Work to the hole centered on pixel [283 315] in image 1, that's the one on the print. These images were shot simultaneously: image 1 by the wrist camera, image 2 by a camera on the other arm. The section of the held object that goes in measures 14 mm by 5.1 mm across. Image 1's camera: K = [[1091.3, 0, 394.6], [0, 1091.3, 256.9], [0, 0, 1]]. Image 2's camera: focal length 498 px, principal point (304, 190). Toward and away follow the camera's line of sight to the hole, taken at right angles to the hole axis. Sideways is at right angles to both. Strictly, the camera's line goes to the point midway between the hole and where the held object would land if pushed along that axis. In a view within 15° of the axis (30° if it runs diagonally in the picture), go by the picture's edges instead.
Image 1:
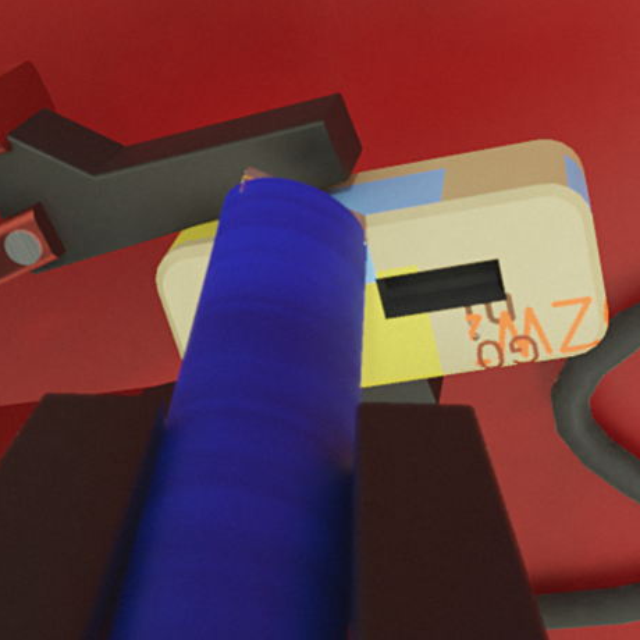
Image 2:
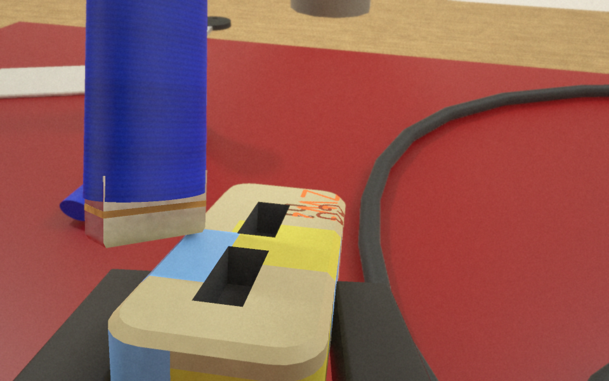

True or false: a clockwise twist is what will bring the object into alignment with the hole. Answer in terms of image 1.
False
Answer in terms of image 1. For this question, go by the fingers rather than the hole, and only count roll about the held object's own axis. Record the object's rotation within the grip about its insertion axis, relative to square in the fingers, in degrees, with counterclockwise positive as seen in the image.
-22°
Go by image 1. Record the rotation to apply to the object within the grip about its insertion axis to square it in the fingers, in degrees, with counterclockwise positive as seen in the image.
+22°
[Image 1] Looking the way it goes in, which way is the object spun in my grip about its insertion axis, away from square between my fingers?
Clockwise
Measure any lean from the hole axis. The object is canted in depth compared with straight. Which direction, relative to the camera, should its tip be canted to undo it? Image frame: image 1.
Toward the camera
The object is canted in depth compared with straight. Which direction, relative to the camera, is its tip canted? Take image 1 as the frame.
Away from the camera
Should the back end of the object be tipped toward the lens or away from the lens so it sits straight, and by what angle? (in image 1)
Away from the lens, 5°
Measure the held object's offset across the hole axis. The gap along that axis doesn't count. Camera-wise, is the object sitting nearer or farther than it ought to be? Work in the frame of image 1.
nearer
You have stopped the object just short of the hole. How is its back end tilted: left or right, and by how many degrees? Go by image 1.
Right, 5°
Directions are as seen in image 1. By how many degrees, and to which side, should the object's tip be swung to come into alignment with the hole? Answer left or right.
5 degrees, right
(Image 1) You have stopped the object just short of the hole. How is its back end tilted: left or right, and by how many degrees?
Right, 5°
